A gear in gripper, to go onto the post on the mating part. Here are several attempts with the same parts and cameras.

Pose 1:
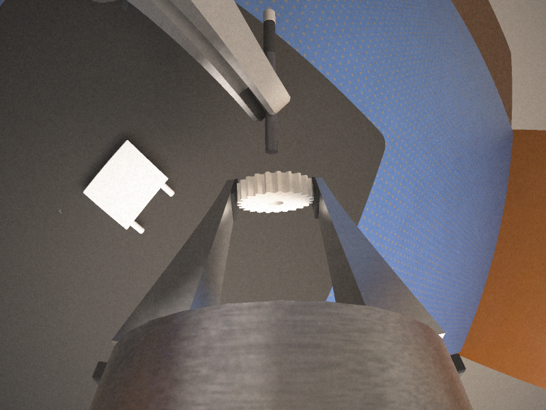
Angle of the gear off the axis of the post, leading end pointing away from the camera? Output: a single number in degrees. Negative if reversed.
4.1
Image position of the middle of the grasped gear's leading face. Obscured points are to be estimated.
[274, 185]

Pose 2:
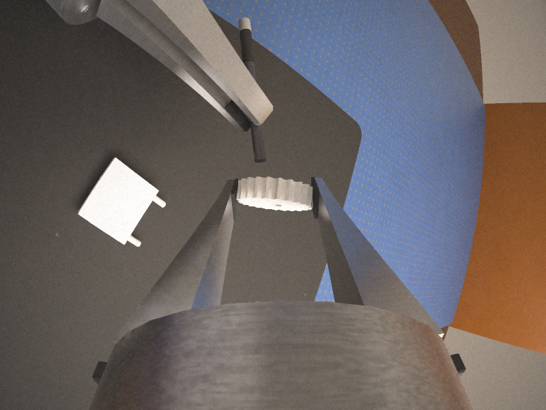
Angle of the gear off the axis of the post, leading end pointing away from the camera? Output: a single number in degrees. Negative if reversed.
-0.4
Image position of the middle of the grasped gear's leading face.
[276, 186]

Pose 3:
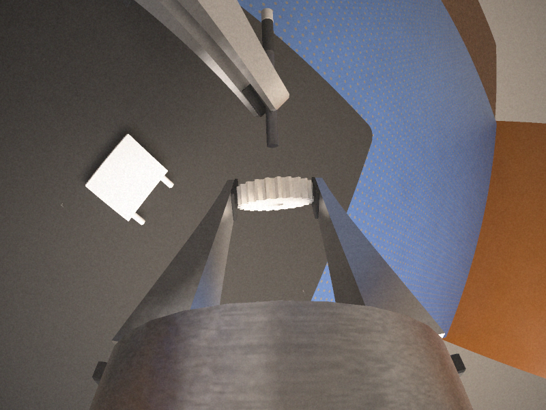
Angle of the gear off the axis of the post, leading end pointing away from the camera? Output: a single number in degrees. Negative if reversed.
-0.1
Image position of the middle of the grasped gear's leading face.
[274, 186]

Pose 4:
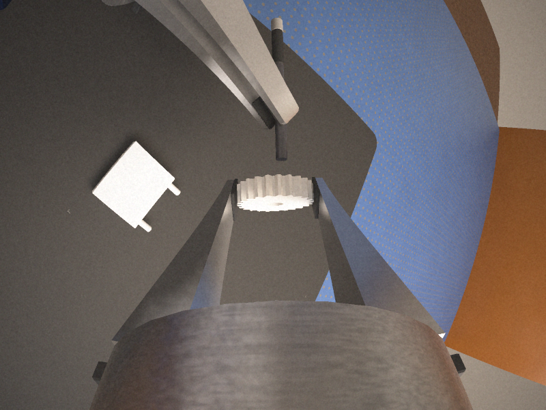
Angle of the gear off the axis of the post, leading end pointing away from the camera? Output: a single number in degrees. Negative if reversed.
2.6
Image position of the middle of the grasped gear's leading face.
[274, 185]

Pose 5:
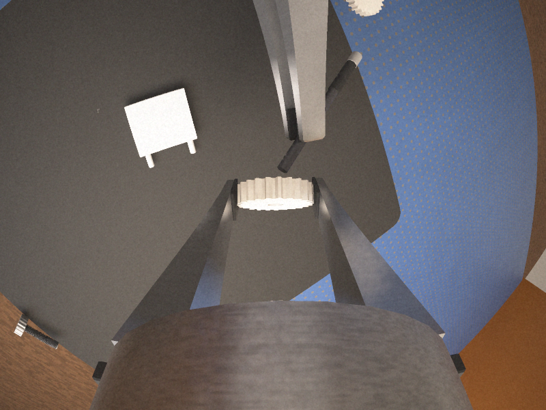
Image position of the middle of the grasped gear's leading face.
[274, 186]

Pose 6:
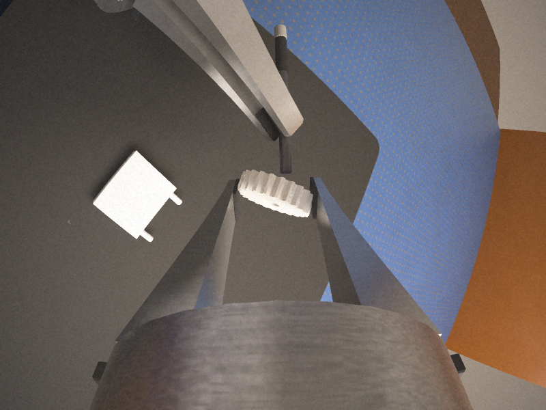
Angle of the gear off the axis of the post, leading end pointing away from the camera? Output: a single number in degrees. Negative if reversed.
1.7
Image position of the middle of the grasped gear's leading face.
[278, 186]

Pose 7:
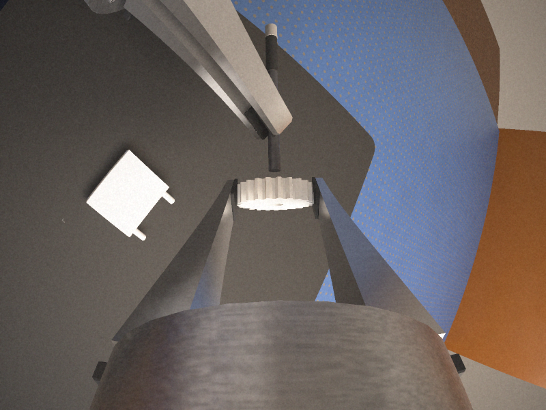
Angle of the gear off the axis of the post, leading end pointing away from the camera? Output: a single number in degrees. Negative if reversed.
0.0
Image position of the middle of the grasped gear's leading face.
[274, 186]

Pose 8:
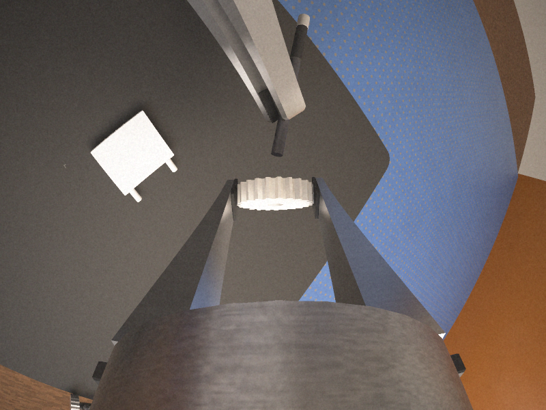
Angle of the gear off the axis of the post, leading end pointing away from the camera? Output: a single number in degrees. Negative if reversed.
0.5
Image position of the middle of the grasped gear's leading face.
[274, 186]
